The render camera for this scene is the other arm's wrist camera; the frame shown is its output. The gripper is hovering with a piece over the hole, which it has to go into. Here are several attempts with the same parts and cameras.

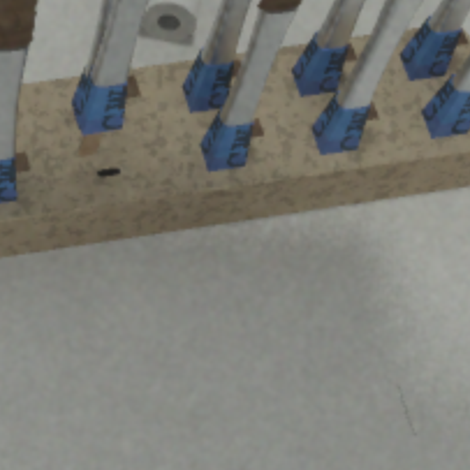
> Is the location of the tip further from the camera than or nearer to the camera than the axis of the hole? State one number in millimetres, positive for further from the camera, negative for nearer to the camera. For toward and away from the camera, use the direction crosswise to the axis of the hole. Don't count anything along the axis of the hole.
-2.7
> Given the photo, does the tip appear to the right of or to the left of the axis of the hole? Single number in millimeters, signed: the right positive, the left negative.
-5.6
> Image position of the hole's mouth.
(109, 172)
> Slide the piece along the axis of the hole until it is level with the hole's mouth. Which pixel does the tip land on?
(82, 177)

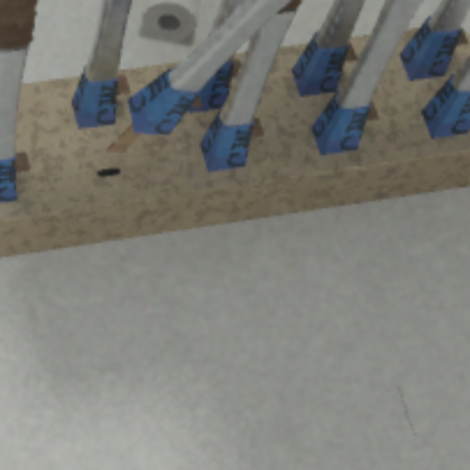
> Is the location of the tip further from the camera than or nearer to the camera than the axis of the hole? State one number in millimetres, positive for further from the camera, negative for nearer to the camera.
-0.1
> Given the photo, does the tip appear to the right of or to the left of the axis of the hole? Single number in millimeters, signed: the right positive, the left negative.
0.0
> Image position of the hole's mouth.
(109, 172)
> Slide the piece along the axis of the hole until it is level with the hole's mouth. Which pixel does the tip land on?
(109, 172)

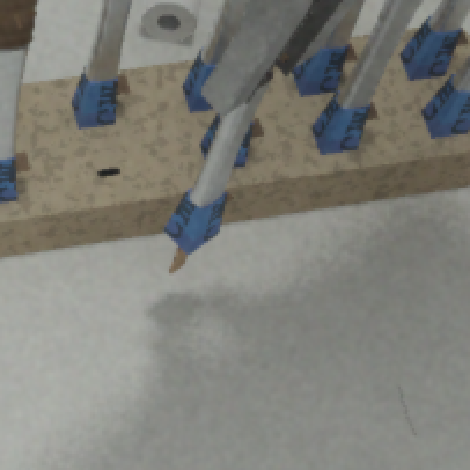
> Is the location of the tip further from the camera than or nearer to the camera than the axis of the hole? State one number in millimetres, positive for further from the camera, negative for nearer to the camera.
-20.7
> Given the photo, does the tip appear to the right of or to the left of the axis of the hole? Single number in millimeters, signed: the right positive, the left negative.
20.2
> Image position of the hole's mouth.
(109, 172)
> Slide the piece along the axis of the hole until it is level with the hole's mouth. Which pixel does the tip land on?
(174, 273)

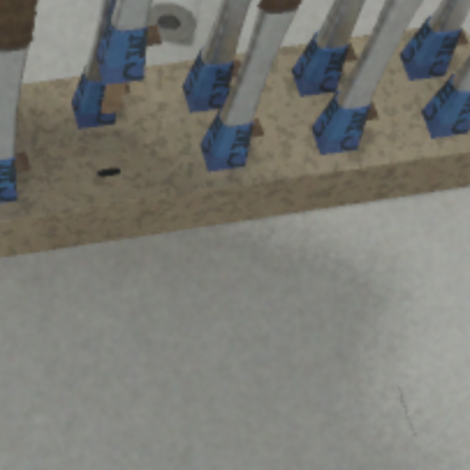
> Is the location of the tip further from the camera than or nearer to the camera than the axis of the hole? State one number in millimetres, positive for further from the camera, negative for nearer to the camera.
7.6
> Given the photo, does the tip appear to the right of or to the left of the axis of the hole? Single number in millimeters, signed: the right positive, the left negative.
-2.8
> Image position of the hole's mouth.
(109, 172)
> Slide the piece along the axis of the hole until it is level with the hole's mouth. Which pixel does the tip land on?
(103, 142)

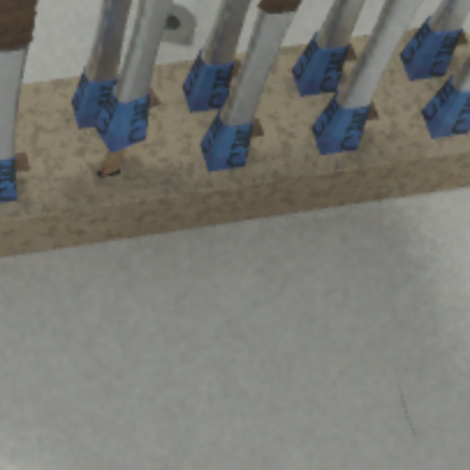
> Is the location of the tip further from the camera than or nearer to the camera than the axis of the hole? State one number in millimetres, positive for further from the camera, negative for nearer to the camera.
0.0
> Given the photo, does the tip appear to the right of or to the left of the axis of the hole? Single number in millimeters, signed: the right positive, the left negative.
0.0
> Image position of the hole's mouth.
(109, 172)
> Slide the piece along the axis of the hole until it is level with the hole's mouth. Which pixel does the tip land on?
(109, 172)

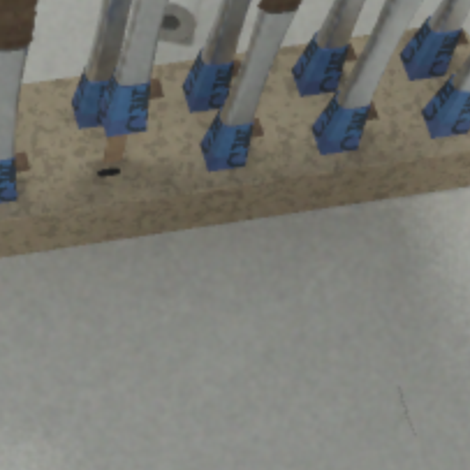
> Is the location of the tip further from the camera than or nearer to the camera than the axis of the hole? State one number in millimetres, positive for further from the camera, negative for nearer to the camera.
0.0
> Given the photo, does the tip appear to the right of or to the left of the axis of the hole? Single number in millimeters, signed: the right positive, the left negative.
0.0
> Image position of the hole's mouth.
(109, 172)
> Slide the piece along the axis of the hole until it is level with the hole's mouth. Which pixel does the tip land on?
(109, 172)

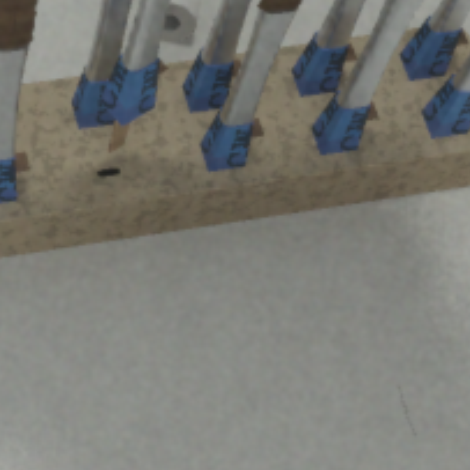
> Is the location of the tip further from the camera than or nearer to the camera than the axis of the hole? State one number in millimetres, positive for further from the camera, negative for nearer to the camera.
-0.2
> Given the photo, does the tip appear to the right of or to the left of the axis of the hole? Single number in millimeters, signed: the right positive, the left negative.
0.1
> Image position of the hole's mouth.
(109, 172)
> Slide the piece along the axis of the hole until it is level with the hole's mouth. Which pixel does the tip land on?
(109, 173)
